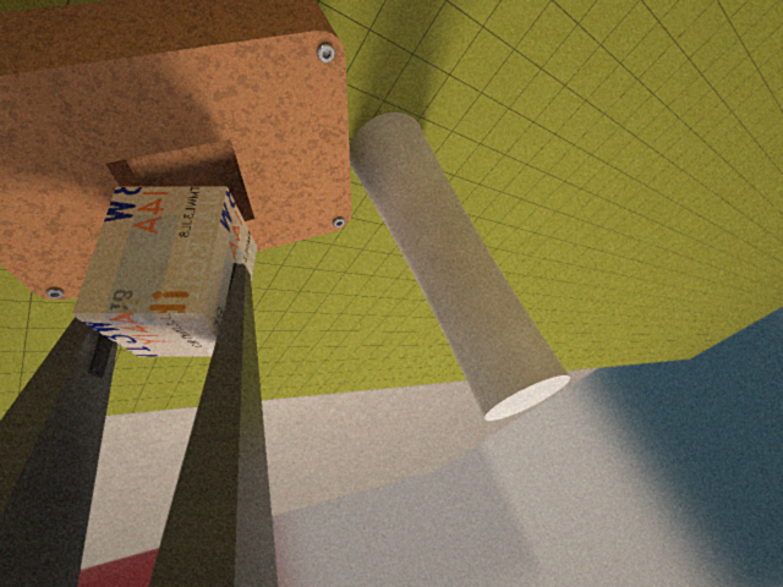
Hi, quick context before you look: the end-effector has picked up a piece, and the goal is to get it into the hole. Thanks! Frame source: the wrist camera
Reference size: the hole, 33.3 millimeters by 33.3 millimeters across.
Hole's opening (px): (189, 194)
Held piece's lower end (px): (194, 217)
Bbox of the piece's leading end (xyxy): [121, 186, 254, 243]
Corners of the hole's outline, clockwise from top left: (105, 163), (230, 139), (255, 219), (154, 242)
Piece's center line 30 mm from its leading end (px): (171, 310)
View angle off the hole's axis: 42°
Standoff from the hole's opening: 11.4 mm
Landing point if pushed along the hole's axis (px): (189, 191)
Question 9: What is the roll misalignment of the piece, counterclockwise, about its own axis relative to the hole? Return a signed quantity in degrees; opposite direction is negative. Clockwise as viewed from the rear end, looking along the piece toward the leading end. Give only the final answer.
4
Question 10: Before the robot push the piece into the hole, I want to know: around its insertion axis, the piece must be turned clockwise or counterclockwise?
Clockwise
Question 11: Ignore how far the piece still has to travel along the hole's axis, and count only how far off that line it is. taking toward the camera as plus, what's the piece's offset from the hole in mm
+1.4 mm
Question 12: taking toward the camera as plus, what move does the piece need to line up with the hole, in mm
-1.4 mm
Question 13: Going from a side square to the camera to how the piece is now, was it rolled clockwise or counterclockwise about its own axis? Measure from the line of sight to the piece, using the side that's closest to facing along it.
Counterclockwise
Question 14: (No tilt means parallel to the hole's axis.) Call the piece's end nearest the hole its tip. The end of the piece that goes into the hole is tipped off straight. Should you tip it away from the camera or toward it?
away
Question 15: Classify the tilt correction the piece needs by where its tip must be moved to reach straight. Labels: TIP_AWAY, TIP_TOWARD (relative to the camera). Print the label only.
TIP_AWAY
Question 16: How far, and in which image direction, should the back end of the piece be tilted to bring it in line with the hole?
19° to the right
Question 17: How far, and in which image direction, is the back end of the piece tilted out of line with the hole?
19° to the left
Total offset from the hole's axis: 1.4 mm
